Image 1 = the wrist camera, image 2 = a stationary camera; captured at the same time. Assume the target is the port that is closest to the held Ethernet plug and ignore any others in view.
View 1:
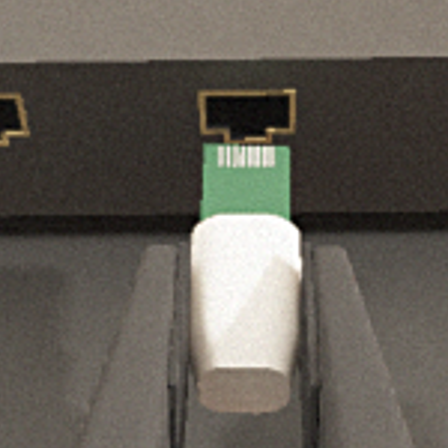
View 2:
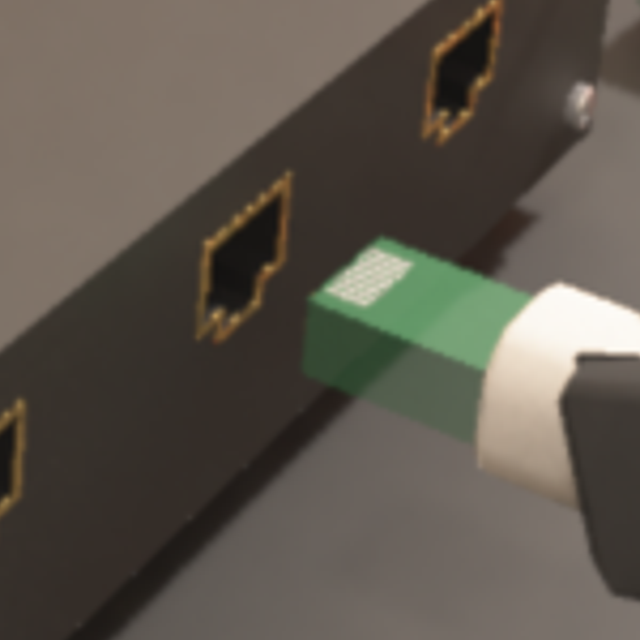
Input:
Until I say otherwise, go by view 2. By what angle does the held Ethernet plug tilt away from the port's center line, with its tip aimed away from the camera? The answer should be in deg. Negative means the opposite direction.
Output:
0.6
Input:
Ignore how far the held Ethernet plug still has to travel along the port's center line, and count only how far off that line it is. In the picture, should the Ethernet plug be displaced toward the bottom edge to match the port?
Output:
No
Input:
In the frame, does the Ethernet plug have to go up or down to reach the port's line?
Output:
It has to go up in the frame.
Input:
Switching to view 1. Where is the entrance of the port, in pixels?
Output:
(247, 112)
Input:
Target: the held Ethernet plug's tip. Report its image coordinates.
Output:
(246, 160)
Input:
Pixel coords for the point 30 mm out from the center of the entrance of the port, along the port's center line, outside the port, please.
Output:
(246, 279)
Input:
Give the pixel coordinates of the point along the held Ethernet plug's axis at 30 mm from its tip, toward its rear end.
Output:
(244, 336)
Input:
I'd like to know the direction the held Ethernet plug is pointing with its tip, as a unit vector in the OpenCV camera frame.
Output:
[0.01, -0.77, 0.63]
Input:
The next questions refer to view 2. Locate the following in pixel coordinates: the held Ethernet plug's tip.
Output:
(339, 303)
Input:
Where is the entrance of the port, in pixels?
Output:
(244, 255)
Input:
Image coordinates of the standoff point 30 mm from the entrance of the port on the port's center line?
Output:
(600, 400)
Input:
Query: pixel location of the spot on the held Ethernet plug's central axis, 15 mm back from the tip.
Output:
(517, 375)
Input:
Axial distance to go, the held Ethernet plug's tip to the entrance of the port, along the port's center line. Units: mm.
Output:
8.6 mm
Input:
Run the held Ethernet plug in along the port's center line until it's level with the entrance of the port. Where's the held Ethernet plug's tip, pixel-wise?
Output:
(242, 264)
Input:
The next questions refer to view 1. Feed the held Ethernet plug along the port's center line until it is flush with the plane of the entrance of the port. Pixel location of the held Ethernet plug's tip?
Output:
(246, 116)
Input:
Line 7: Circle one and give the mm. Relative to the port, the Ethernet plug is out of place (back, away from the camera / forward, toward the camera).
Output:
Back, away from the camera, 0.8 mm
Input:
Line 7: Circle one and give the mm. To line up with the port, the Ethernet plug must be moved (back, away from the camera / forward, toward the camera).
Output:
Forward, toward the camera, 0.8 mm
